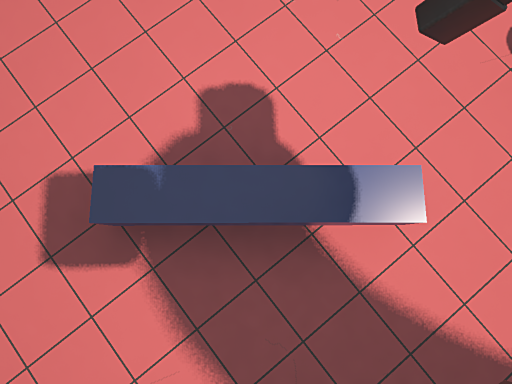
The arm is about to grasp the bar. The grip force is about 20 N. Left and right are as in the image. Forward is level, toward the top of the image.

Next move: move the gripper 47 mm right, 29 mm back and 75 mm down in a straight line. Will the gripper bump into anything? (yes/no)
no
